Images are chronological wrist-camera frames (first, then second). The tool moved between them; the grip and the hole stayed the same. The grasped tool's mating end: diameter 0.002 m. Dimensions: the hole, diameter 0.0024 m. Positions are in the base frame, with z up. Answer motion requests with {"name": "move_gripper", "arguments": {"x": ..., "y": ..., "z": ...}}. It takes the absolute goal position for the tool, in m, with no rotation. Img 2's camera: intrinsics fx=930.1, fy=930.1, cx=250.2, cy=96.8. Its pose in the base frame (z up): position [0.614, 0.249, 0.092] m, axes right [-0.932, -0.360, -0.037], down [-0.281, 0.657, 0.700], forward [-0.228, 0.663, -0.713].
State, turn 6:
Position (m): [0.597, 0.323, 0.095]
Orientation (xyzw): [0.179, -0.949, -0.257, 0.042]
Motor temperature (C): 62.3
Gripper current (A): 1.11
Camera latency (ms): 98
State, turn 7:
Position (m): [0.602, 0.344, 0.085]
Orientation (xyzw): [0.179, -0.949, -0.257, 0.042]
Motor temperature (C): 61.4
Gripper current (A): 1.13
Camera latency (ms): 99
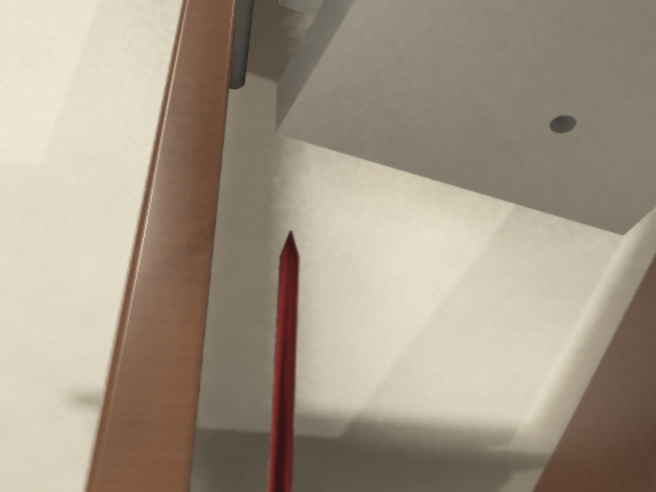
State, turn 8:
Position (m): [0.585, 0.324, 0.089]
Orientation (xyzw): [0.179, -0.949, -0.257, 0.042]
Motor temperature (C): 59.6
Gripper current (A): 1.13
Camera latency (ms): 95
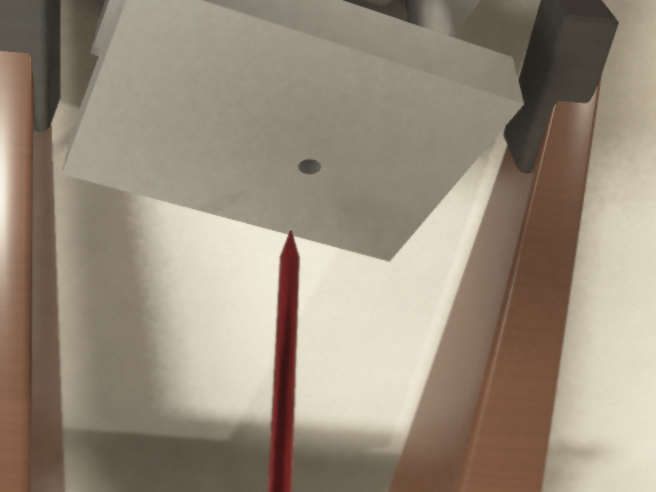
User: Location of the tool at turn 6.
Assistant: [0.597, 0.323, 0.095]
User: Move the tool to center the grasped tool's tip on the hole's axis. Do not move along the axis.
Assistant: {"name": "move_gripper", "arguments": {"x": 0.583, "y": 0.323, "z": 0.089}}
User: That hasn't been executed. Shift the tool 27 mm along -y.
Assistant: {"name": "move_gripper", "arguments": {"x": 0.585, "y": 0.297, "z": 0.089}}
